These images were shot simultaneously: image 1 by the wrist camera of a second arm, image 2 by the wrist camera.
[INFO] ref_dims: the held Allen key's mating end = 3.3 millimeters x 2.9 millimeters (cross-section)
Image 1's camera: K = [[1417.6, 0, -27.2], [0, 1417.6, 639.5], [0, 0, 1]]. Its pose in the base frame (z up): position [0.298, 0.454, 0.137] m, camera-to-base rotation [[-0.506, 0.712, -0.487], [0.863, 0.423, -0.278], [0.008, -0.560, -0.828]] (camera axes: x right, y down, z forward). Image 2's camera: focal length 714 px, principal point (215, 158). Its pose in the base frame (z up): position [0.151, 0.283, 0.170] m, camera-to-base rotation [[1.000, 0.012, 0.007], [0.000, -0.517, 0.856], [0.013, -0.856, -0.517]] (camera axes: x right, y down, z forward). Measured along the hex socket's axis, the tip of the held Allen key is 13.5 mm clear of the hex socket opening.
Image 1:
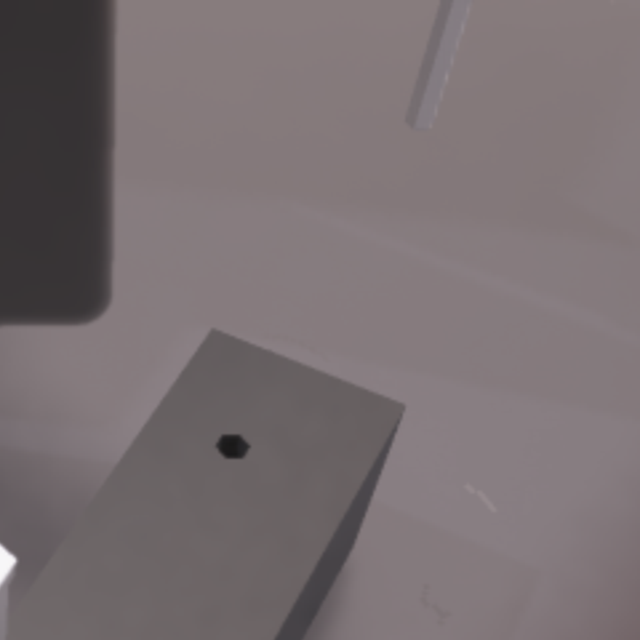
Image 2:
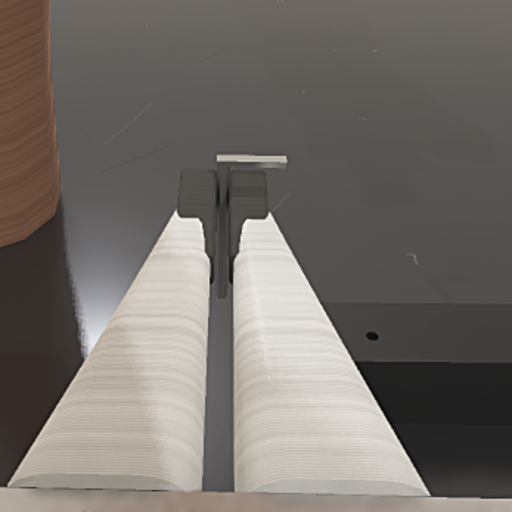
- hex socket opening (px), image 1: (232, 446)
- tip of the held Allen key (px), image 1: (418, 123)
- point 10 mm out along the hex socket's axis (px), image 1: (248, 378)
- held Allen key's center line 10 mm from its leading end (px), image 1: (443, 41)
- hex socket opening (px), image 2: (372, 336)
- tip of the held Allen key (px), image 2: (221, 295)
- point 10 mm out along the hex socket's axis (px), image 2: (377, 309)
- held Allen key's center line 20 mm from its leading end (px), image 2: (222, 236)
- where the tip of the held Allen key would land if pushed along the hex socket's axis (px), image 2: (220, 332)
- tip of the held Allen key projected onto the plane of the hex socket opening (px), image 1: (388, 220)
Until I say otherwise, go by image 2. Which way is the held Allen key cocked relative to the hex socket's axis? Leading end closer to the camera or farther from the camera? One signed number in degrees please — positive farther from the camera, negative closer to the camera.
0
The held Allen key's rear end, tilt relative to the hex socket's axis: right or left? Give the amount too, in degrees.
0°
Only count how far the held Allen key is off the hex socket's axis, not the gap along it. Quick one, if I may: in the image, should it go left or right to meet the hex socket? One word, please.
right
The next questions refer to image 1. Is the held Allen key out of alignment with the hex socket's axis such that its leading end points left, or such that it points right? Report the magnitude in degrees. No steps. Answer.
0°
